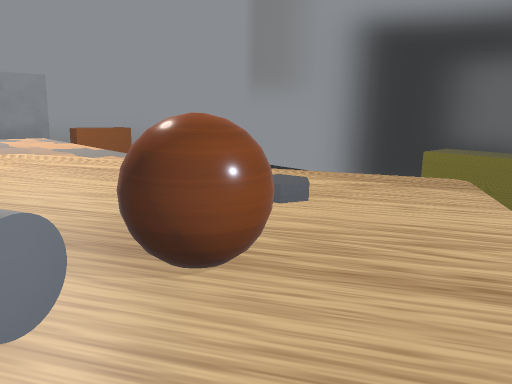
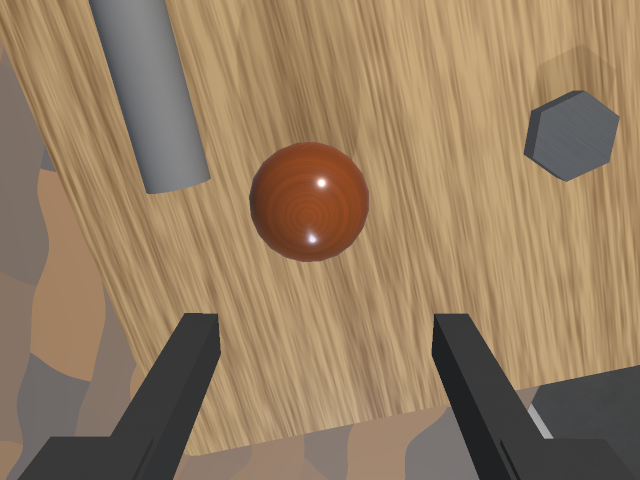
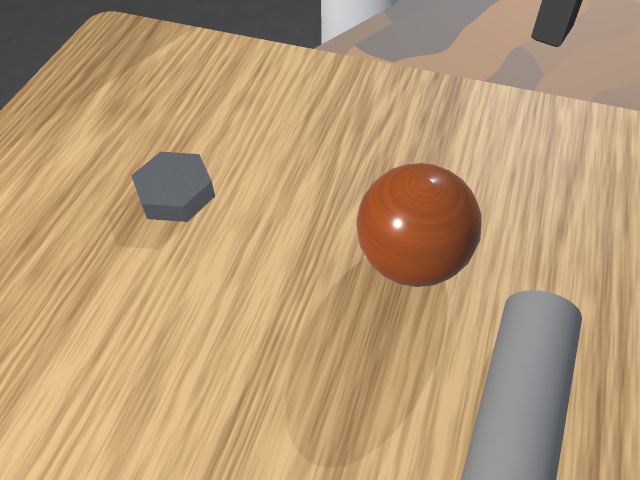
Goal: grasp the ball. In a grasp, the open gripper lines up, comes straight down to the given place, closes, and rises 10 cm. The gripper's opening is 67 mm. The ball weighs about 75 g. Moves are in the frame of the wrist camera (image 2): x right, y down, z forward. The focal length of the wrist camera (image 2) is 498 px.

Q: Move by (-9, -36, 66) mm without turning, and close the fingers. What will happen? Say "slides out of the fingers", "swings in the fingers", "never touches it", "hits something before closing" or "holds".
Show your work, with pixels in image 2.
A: Open fingertips: (230, 223) and (379, 223)
Their height above the table: 68 mm
Way in: clear.
Between the pads: nothing. They close 6 mm short of it.
Answer: never touches it

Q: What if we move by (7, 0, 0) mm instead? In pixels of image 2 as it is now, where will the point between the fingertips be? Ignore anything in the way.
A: (349, 331)

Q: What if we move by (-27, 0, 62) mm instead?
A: (263, 305)

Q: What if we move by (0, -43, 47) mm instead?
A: (324, 207)

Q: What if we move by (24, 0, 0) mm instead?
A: (400, 331)
